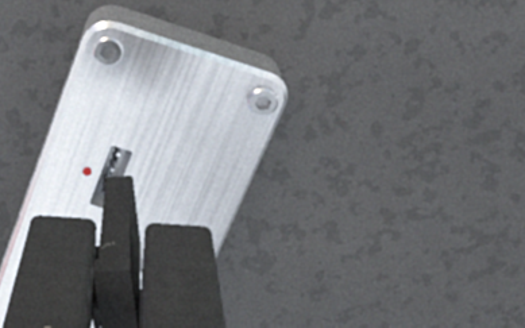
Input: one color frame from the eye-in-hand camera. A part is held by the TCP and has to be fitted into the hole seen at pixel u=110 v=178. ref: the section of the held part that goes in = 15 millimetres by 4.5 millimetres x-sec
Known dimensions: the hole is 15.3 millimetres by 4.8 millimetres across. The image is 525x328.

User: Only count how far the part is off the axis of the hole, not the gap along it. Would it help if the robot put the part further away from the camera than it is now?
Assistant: Yes
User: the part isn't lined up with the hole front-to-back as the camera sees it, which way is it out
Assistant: forward, toward the camera
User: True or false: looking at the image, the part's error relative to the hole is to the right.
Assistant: True
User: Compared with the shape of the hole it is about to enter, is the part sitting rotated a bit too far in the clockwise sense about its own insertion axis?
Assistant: No
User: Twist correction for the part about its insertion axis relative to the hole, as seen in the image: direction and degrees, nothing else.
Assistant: clockwise 24°
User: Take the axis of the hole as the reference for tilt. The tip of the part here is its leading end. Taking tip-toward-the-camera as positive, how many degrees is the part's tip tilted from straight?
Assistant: 5 degrees
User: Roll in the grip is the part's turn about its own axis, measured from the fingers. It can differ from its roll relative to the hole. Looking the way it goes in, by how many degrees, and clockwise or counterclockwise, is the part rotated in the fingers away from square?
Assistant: It's rotated 9° counterclockwise away from square.
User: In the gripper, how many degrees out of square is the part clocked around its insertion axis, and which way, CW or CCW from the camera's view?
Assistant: 9° CCW
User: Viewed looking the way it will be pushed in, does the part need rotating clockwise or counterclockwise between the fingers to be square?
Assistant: clockwise
